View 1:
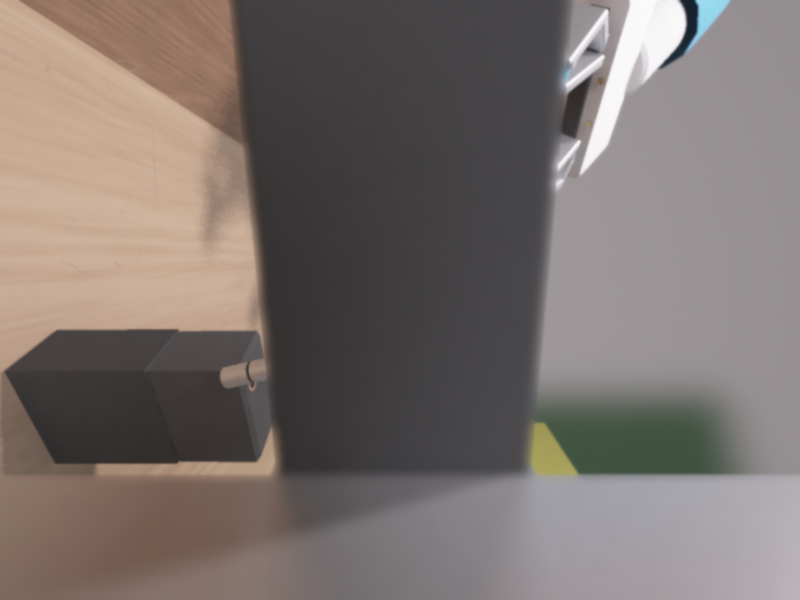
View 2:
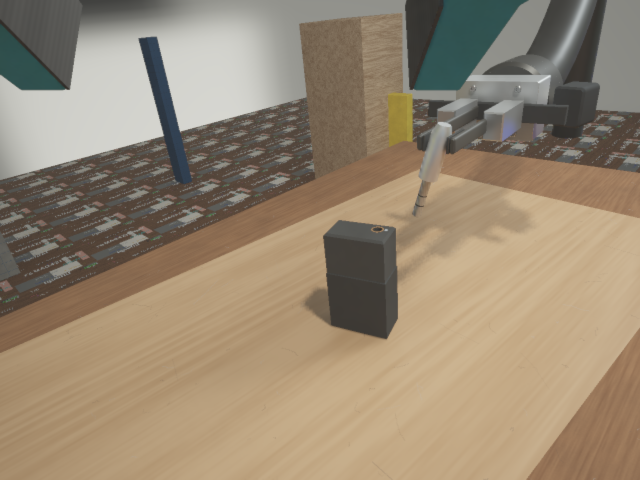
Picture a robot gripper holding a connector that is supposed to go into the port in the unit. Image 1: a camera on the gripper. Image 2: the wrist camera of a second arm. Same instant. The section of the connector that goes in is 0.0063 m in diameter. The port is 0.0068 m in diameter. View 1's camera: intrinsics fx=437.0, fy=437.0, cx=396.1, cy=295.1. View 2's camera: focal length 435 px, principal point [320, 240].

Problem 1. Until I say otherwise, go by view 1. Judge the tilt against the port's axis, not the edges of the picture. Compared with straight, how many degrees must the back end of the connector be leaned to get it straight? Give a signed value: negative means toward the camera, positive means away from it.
+10°
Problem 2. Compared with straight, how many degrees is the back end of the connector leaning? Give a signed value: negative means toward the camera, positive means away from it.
-10°
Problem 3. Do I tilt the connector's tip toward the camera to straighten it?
Yes.
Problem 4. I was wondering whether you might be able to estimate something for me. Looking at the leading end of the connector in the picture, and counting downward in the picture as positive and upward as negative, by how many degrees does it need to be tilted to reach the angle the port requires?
-11°
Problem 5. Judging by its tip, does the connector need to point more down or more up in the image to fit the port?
up
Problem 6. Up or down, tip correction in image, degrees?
Up 11°
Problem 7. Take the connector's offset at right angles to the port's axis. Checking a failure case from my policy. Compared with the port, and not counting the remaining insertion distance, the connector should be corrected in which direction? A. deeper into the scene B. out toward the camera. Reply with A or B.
A
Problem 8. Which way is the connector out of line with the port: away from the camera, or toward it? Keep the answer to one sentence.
It is out of line toward the camera.
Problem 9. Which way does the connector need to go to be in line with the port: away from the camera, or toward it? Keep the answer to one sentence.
It needs to go away from the camera.
